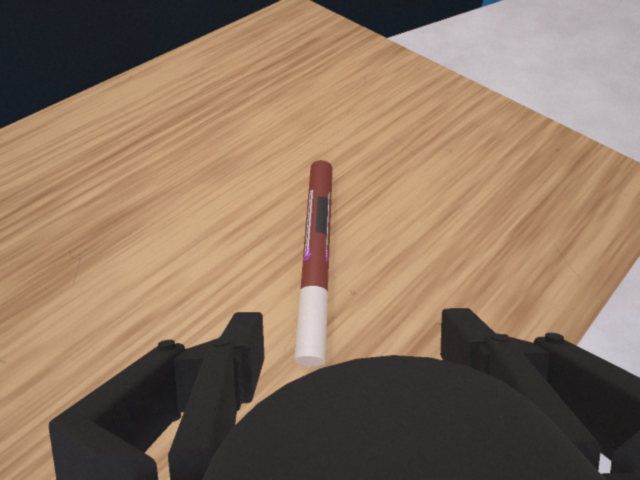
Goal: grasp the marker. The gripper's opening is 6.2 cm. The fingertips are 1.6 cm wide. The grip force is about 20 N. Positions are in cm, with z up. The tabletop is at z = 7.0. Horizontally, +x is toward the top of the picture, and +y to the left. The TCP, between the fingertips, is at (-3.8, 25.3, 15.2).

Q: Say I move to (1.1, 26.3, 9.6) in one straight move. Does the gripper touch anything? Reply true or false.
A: false

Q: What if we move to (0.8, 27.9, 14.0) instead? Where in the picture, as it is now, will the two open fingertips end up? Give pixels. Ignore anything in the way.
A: (217, 247) and (358, 244)

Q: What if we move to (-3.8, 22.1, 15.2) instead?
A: (354, 336) and (531, 332)
